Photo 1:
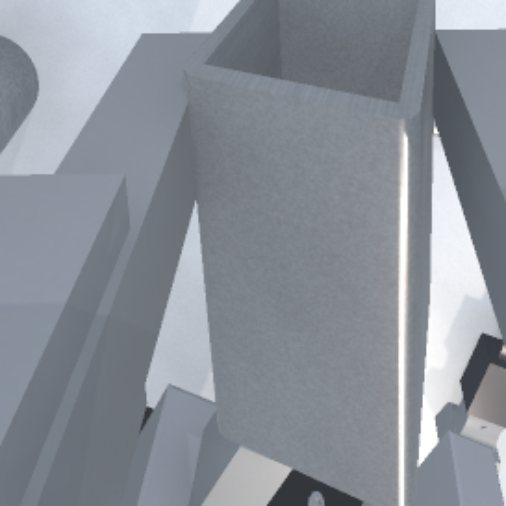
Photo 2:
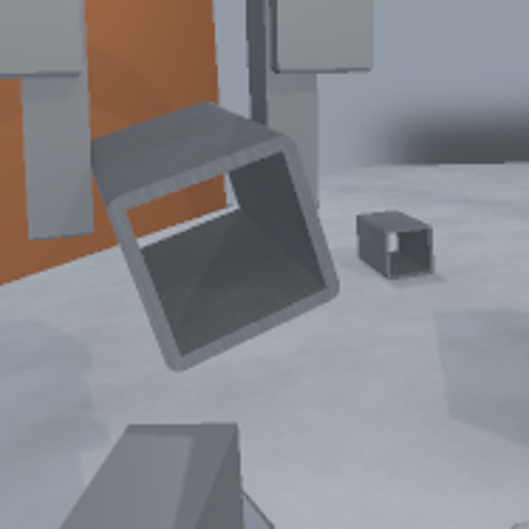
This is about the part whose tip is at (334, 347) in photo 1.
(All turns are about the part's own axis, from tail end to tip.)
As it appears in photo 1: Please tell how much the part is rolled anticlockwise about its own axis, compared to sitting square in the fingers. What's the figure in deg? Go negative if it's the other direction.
-17

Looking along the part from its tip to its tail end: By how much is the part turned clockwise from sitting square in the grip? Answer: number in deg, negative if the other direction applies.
-17

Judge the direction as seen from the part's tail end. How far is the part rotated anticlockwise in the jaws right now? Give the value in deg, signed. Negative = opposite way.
-17

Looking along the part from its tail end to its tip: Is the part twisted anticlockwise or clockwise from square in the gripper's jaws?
Clockwise
